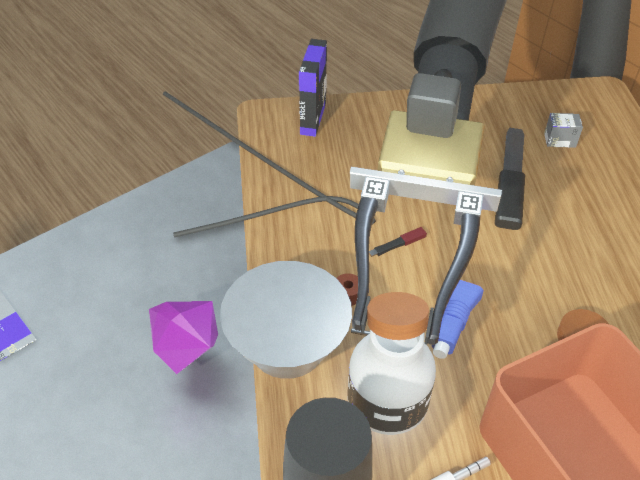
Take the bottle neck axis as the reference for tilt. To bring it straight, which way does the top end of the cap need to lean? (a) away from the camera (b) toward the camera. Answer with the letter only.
b

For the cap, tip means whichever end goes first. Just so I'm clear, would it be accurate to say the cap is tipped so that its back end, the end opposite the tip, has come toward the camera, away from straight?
No

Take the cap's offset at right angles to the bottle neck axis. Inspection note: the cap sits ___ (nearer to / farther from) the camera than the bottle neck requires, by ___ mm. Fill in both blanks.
Farther from, 2.2 mm

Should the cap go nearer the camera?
Yes

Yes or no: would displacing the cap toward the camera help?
Yes

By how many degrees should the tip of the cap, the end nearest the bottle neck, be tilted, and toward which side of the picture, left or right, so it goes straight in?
5° to the left
